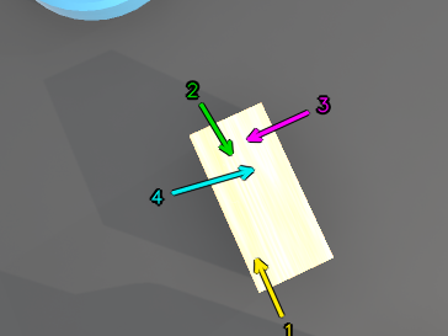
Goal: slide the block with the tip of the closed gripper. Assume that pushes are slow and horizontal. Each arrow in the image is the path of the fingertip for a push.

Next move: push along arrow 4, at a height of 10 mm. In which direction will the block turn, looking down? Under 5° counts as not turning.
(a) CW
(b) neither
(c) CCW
a
